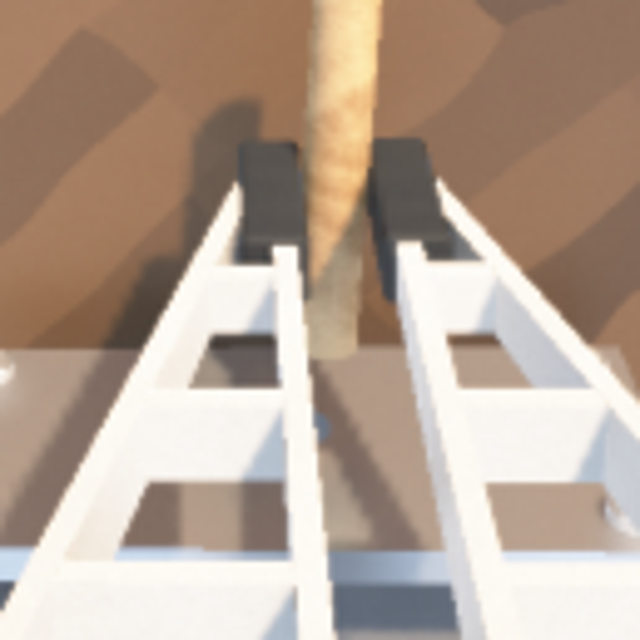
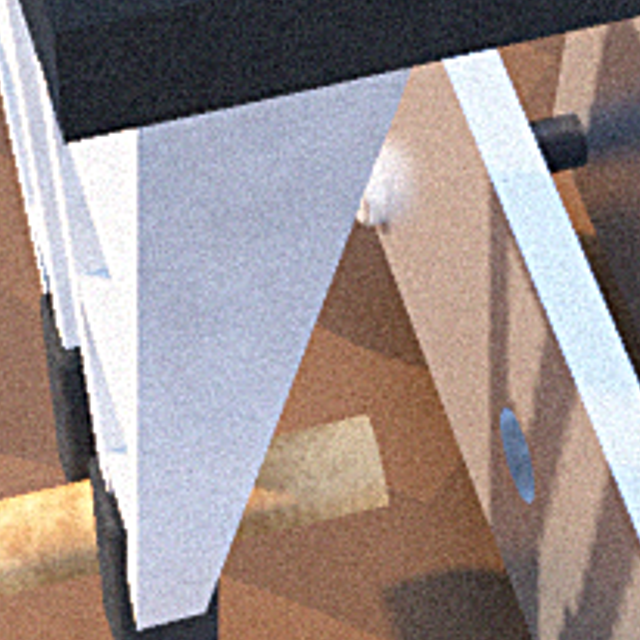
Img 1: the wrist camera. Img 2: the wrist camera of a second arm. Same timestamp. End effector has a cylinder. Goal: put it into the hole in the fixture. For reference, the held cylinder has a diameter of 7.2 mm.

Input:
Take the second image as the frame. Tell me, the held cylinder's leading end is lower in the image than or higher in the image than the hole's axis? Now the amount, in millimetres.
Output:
2.4 mm higher
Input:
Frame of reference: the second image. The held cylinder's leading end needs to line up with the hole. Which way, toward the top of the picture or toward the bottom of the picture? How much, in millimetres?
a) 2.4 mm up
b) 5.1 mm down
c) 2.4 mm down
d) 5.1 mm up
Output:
c
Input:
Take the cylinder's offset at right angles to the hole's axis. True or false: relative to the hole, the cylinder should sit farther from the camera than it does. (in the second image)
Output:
False
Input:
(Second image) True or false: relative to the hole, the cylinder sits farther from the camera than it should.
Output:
True
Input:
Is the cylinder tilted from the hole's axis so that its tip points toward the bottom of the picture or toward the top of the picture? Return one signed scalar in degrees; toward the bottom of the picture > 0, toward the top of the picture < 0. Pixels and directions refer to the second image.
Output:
1.2
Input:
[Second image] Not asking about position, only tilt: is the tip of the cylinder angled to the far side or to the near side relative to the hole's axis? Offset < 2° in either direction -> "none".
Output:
Near side
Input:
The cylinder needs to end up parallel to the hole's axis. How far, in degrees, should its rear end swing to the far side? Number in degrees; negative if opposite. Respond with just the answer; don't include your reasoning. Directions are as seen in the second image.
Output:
-6.6
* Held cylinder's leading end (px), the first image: [323, 345]
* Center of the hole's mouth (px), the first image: [297, 426]
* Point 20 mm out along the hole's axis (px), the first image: [295, 274]
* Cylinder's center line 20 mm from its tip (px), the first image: [334, 180]
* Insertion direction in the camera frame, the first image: [0.05, 0.95, 0.32]
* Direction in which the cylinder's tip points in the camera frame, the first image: [-0.03, 0.97, 0.24]
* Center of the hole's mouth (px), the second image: [517, 454]
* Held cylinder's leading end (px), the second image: [377, 459]
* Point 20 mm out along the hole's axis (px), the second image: [268, 519]
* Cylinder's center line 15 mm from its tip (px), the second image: [188, 504]
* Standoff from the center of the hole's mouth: 10.3 mm
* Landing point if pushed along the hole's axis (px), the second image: [503, 427]
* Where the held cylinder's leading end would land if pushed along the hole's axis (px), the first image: [324, 422]
